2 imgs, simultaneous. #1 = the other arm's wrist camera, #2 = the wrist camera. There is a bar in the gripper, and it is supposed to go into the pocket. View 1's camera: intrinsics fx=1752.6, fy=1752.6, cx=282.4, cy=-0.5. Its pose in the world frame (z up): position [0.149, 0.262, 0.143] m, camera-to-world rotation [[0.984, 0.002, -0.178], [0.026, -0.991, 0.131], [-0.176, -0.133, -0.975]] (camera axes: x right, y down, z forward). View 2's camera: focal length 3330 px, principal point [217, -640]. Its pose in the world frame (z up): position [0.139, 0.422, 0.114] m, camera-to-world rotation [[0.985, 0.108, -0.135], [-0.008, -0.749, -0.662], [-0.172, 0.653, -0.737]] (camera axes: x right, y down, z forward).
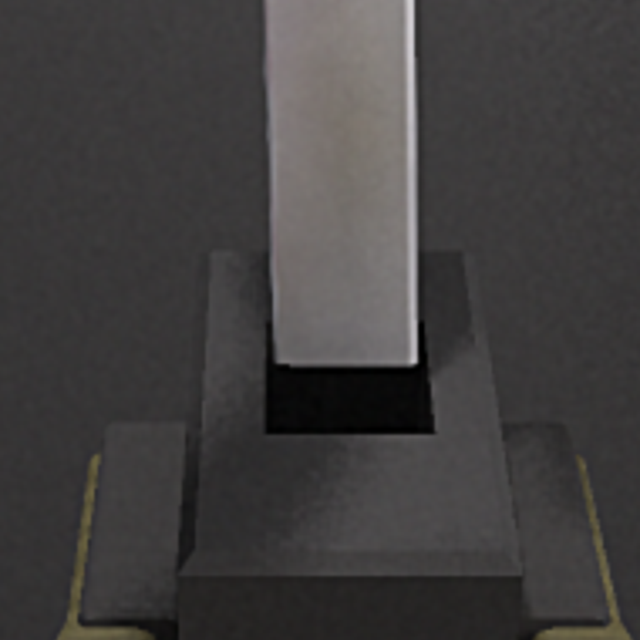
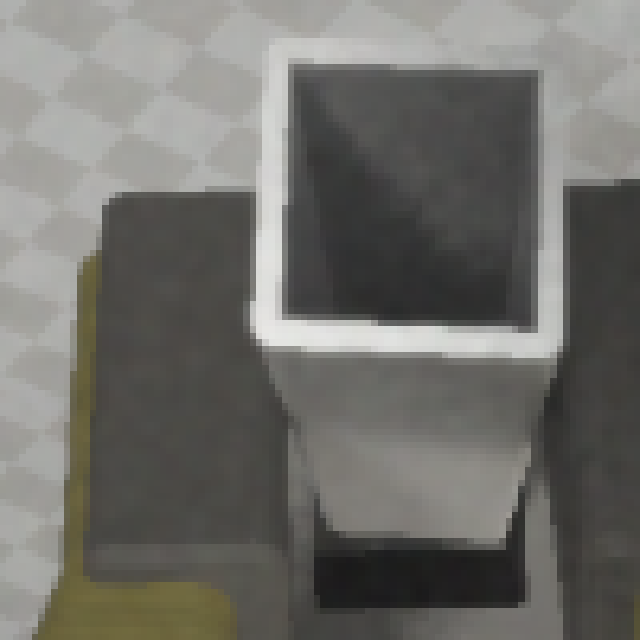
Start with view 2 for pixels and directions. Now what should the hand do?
Tilt the bar's back end 12° down in the image, pivoting on its tip. Turn it 4° counterclockwise, as seen from its back end. Shift the bar 3.2 mm down in the image. Then push it straight in.

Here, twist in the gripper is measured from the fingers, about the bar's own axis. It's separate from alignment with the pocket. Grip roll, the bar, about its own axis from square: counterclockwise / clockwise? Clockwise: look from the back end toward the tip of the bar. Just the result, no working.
Clockwise

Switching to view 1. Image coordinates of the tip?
[347, 330]

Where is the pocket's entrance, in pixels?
[347, 375]

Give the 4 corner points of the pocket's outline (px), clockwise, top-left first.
[265, 321], [423, 321], [435, 433], [264, 433]

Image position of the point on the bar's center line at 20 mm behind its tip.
[342, 70]

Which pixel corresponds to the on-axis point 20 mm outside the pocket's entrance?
[352, 142]

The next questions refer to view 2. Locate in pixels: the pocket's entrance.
[417, 497]

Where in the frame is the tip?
[418, 440]

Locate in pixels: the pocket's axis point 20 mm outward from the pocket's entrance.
[431, 554]

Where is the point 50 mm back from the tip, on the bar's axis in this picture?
[415, 321]

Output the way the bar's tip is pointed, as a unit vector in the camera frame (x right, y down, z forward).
[0.06, 0.40, 0.92]

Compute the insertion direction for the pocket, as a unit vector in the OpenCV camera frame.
[0.02, 0.19, 0.98]

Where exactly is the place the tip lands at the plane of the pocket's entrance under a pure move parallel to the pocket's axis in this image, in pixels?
[417, 437]

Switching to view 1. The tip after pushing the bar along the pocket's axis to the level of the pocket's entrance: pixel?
[347, 345]
